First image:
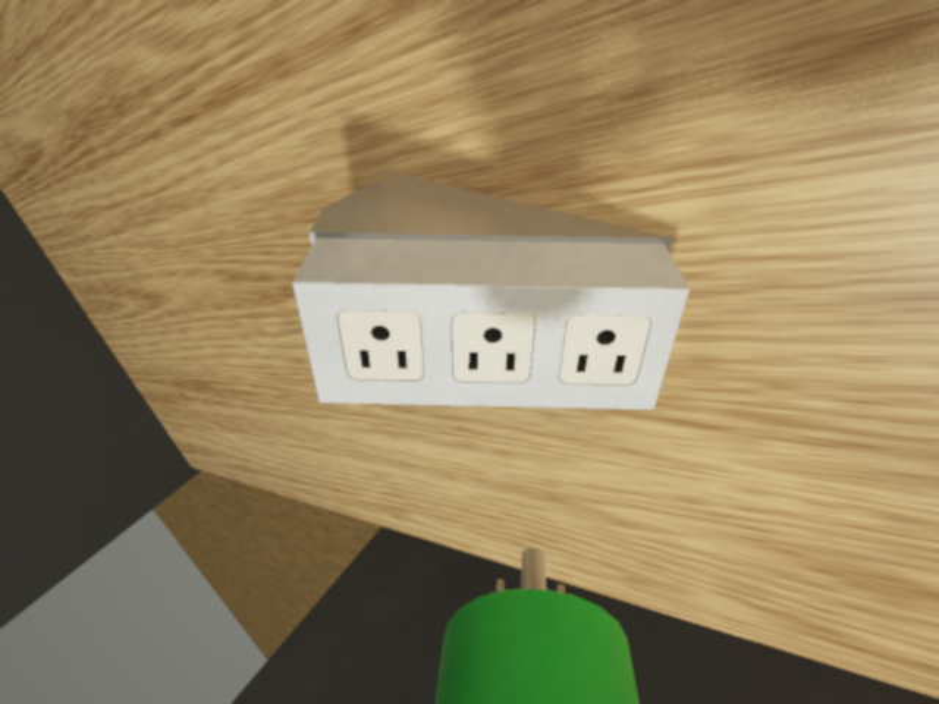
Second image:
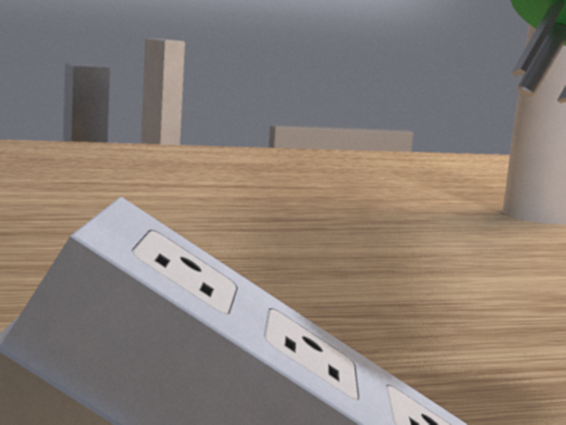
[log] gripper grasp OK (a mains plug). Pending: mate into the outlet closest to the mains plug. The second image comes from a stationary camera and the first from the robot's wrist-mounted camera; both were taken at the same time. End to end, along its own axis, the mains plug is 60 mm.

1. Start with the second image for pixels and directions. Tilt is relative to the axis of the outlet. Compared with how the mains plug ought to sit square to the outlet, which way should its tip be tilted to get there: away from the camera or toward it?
Away from the camera

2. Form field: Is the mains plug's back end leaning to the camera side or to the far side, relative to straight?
The back end leans 10° to the far side.

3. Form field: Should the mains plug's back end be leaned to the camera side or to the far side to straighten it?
The back end should be leaned 10° to the camera side.

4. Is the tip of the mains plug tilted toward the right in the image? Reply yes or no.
yes

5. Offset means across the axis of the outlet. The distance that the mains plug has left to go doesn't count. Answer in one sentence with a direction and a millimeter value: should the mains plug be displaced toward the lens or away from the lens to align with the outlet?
It should be displaced 5 mm toward the lens.

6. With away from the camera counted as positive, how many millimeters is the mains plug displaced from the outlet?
5 mm

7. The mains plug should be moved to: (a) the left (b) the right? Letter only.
a

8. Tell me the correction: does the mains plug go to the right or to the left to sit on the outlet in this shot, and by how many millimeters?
To the left, 7 millimeters
